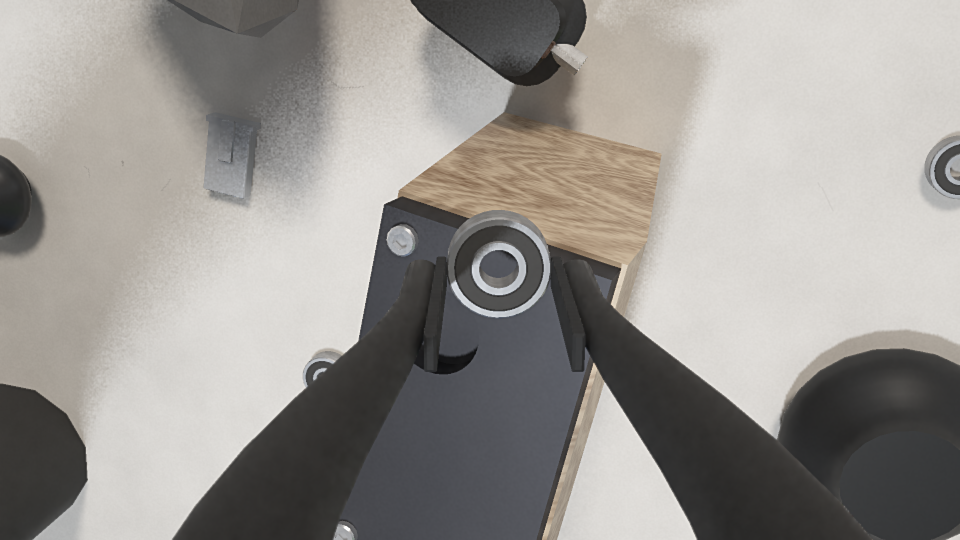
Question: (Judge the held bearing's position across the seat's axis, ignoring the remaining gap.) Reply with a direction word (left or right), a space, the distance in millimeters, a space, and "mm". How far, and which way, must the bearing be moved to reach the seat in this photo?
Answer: left 17.6 mm
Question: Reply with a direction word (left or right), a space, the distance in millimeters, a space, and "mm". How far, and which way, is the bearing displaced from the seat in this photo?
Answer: right 17.6 mm
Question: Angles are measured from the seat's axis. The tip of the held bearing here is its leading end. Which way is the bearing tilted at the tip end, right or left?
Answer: Left
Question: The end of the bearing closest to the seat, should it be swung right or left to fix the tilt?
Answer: It should be swung right.
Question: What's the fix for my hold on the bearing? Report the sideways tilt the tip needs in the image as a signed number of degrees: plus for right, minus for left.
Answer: 21°
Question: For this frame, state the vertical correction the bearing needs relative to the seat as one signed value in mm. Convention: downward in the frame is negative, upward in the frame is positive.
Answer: -20.0 mm
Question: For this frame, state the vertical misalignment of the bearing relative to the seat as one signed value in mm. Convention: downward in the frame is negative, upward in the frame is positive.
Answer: +20.0 mm
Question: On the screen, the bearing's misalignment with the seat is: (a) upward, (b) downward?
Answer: (a) upward
